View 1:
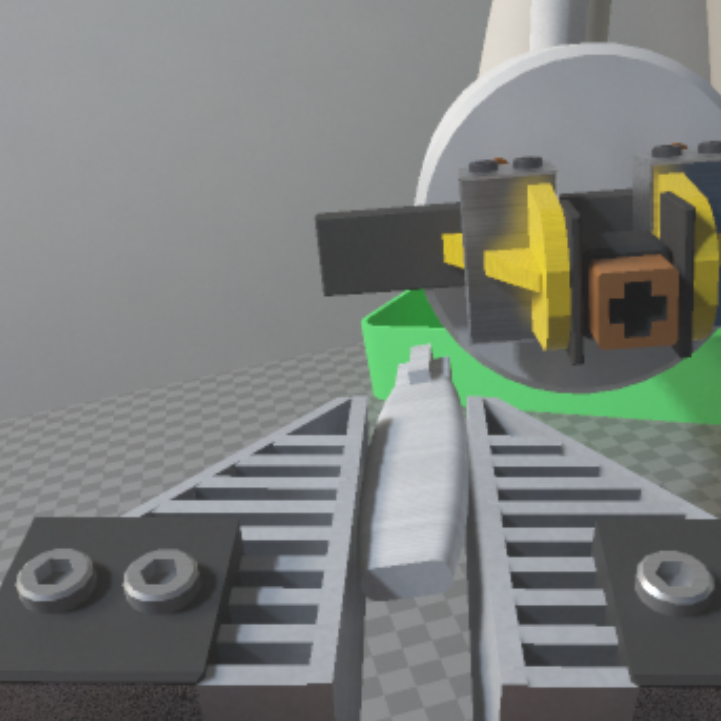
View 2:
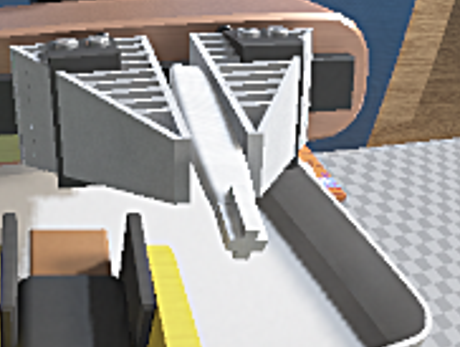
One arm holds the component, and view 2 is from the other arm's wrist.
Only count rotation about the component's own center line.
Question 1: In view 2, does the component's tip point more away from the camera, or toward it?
Toward

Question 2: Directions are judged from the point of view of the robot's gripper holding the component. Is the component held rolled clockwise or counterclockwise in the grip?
Counterclockwise

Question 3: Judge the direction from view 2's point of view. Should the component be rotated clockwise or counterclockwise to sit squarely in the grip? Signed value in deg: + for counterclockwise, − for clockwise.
10.3
